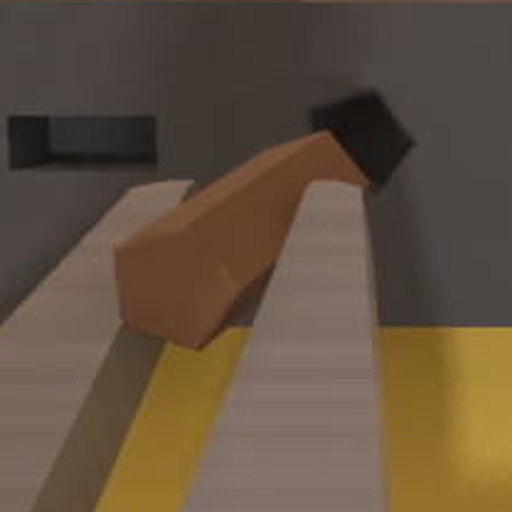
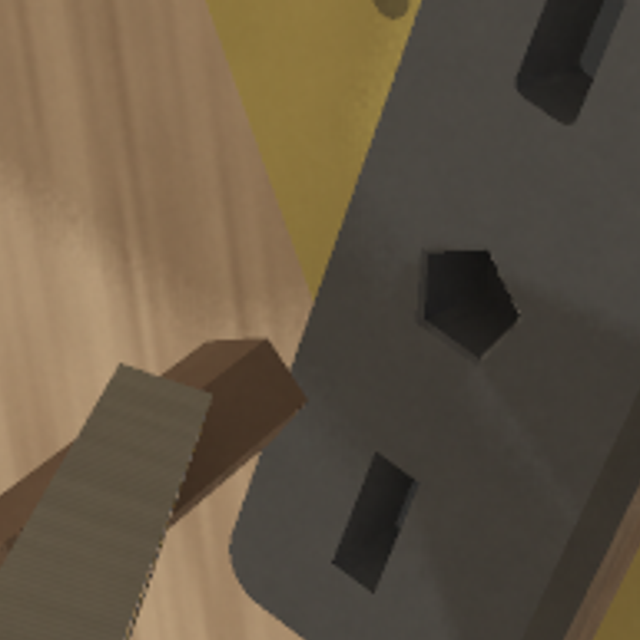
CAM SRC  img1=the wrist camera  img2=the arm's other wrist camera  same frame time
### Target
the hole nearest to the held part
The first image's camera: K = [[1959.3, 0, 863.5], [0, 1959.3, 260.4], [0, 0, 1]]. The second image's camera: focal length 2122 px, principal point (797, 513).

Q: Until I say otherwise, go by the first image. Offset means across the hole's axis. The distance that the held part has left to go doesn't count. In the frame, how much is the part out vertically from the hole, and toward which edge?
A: 2 mm, toward the bottom edge

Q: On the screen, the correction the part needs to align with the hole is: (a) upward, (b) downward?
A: (a) upward

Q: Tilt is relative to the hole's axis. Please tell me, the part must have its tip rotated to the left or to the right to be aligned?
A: To the left.

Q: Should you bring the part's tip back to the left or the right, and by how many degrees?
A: The left, 3°

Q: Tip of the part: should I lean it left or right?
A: Left.

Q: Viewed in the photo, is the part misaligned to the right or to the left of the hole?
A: Right

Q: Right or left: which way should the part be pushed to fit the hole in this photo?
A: It should be pushed to the left.

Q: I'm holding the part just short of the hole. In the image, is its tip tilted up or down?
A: Up

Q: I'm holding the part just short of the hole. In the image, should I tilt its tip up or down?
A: Down

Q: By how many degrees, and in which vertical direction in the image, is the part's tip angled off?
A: 9° up
